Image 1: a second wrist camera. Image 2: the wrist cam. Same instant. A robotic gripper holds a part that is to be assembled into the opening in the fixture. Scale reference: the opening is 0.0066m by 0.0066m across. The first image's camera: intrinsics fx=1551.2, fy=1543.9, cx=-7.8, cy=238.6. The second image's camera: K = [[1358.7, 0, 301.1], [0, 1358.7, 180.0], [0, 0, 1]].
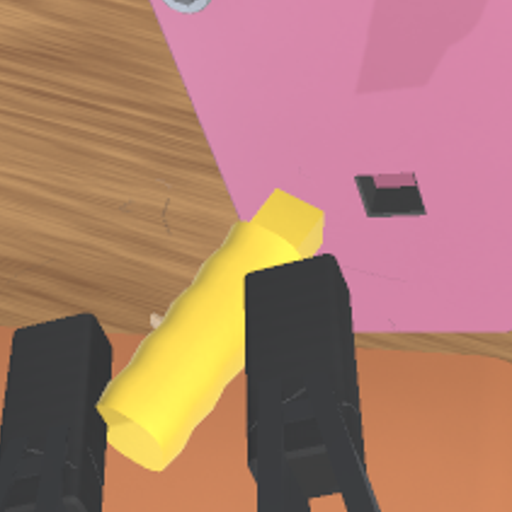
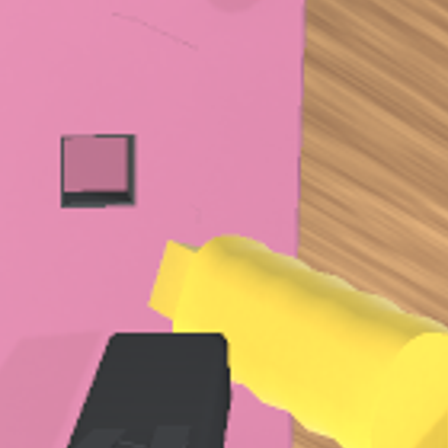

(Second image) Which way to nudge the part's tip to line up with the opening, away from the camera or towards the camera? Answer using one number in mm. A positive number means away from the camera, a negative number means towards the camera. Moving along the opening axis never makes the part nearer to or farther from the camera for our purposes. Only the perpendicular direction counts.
-10
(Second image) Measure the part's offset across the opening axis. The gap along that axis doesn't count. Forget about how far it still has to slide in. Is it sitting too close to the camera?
No
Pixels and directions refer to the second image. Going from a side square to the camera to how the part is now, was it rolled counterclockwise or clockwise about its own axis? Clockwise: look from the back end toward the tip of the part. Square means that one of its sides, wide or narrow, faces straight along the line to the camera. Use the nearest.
Counterclockwise
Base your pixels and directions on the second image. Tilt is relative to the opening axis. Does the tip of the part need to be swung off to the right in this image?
Yes.
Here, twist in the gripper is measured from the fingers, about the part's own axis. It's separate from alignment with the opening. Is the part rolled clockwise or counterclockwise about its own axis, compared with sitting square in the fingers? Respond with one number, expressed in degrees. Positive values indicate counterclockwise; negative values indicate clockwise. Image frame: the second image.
-22
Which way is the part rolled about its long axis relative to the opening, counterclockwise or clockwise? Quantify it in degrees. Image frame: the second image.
Clockwise, 20 degrees
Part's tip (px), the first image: (300, 214)
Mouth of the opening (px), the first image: (390, 195)
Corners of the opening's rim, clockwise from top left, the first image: (357, 177), (411, 174), (423, 213), (369, 215)
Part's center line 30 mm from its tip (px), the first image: (153, 406)
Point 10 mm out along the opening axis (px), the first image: (376, 256)
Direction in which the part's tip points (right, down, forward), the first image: [0.61, -0.70, 0.37]
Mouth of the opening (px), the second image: (98, 171)
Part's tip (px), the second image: (185, 278)
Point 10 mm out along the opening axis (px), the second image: (108, 199)
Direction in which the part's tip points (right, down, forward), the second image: [-0.57, -0.21, 0.80]
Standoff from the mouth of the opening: 10 mm
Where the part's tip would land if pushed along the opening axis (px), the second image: (169, 244)
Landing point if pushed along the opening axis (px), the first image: (317, 153)
